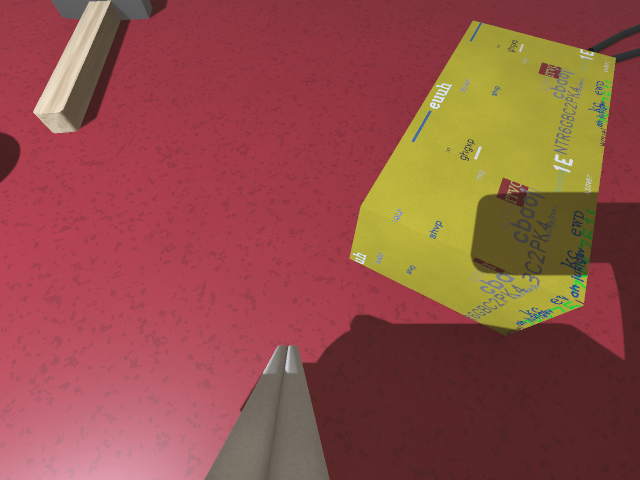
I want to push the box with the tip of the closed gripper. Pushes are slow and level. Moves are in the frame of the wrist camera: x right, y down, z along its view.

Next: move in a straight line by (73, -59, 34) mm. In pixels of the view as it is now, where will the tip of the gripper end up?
(455, 195)

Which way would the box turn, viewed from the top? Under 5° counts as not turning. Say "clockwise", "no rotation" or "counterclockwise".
no rotation

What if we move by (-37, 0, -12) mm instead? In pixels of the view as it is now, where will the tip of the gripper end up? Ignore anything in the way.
(163, 364)

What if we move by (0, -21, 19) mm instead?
(292, 282)
